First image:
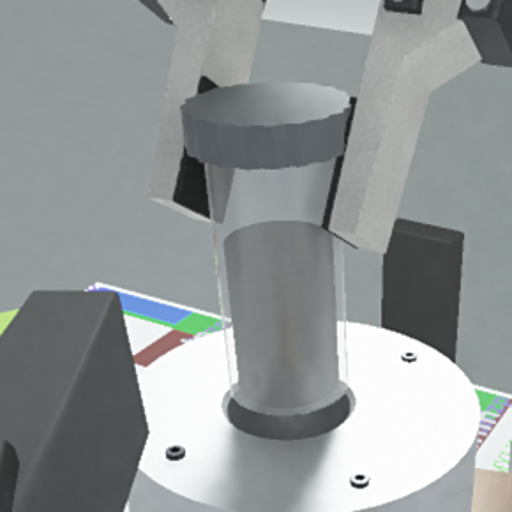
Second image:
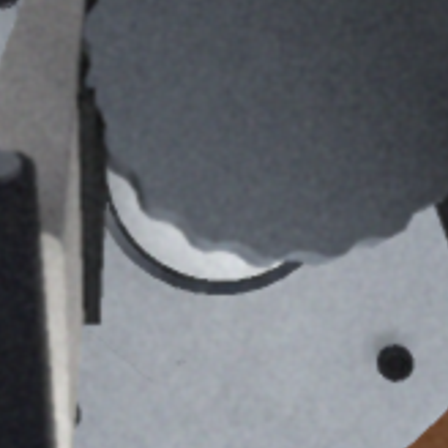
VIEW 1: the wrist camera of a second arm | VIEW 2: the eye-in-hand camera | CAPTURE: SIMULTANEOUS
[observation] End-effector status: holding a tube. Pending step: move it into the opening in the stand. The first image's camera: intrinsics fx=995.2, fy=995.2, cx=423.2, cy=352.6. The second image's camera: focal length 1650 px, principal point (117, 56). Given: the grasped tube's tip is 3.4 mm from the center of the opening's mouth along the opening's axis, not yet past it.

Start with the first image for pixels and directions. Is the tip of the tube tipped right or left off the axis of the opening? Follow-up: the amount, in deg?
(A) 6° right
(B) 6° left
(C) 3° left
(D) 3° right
D
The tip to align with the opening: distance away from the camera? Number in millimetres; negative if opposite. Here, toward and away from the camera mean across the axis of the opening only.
-0.5
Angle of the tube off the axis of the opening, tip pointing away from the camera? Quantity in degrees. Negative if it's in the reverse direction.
-1
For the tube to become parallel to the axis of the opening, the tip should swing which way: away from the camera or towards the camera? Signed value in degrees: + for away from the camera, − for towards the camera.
1
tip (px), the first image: (289, 387)
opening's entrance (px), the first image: (289, 401)
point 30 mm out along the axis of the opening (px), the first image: (286, 279)
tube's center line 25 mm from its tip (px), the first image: (281, 284)
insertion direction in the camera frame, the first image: [-0.04, 0.87, 0.49]
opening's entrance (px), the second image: (218, 167)
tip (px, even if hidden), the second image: (219, 167)
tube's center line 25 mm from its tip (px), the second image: (241, 131)
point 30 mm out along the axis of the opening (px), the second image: (230, 123)
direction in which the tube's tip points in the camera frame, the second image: [-0.03, 0.21, 0.98]
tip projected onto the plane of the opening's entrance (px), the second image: (218, 171)
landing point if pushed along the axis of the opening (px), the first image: (290, 400)
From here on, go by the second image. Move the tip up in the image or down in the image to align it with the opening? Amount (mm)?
0.6 mm up
